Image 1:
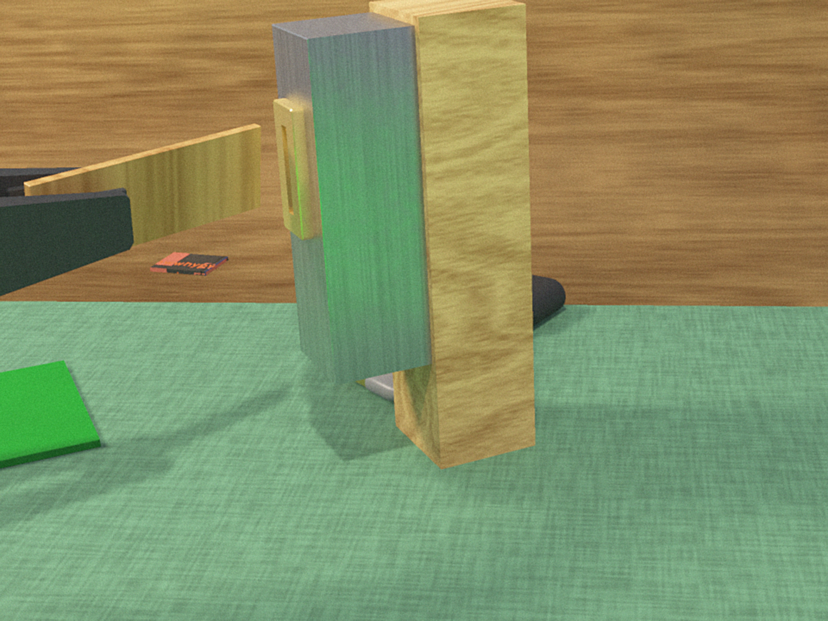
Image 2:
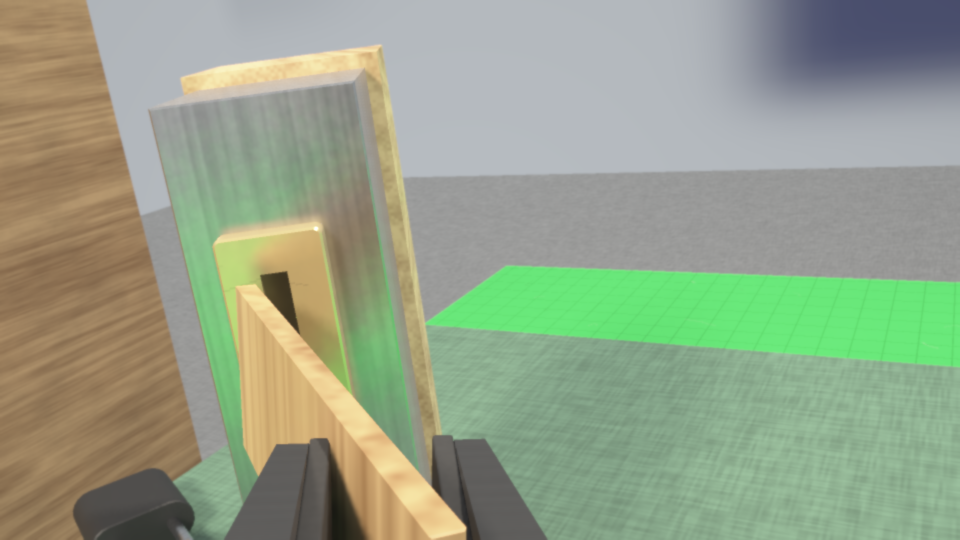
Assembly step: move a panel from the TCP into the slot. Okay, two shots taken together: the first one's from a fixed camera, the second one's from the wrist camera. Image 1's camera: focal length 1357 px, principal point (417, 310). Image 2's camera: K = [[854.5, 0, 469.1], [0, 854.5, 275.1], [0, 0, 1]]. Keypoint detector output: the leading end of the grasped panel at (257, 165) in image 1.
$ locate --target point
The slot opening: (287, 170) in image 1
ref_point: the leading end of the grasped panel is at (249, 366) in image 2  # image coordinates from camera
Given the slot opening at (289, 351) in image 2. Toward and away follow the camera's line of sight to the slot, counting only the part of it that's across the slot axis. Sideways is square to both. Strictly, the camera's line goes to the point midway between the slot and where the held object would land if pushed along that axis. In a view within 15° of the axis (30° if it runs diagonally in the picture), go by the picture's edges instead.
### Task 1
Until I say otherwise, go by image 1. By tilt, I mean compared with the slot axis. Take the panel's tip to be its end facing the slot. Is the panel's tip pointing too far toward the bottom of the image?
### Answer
No
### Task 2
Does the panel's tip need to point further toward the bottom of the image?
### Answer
Yes
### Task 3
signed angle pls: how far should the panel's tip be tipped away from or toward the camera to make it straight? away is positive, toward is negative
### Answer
-21°
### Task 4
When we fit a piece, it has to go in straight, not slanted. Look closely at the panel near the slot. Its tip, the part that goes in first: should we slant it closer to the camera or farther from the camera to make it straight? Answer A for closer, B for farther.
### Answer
A
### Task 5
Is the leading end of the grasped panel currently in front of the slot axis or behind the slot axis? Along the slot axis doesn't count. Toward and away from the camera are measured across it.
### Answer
Behind
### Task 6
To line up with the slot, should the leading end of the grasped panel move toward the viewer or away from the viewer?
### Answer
Toward
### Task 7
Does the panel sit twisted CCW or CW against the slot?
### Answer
It sits twisted 9° CW.
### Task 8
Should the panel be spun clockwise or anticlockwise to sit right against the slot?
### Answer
anticlockwise
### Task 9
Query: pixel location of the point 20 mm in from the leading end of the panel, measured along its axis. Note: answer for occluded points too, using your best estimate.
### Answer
(208, 179)
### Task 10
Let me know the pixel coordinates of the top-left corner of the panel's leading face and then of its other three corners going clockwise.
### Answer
(255, 123), (261, 126), (260, 206), (254, 203)
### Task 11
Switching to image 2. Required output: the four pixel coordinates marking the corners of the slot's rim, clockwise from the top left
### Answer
(259, 274), (287, 270), (318, 424), (292, 428)
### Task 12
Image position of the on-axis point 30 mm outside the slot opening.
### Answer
(261, 431)
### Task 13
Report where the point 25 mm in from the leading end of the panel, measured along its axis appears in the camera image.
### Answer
(283, 422)
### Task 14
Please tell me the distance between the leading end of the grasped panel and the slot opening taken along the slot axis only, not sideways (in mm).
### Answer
8 mm
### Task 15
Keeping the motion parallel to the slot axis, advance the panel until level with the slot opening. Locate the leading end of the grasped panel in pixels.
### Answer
(257, 348)
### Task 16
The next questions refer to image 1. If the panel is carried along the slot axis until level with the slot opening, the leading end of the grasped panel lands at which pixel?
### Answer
(281, 161)
